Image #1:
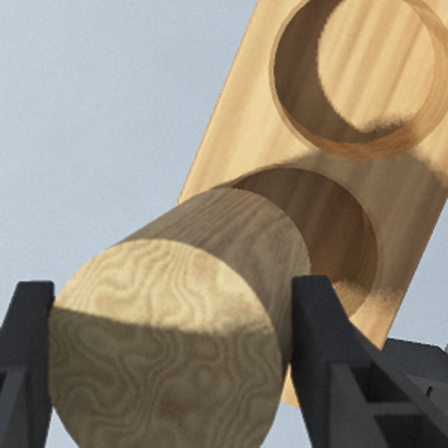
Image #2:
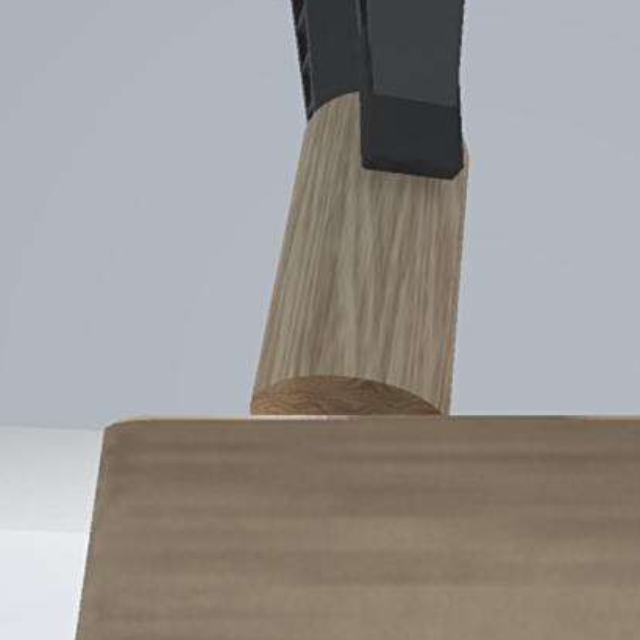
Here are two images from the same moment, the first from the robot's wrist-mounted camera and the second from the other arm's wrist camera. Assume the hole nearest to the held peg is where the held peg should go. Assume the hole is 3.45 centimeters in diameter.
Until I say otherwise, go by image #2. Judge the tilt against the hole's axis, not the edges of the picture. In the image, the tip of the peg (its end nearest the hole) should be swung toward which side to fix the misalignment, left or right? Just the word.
right

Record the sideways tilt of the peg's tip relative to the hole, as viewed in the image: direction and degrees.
Left, 4°

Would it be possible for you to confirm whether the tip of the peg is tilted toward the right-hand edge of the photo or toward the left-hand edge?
It is tilted toward the left-hand edge.

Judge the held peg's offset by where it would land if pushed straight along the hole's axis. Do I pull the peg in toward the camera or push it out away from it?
Pull it in toward the camera, 11.0 mm.

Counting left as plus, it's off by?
2.5 mm

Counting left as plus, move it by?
-2.5 mm

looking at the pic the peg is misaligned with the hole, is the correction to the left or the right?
to the right

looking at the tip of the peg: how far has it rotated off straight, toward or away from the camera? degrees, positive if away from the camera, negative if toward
-9°
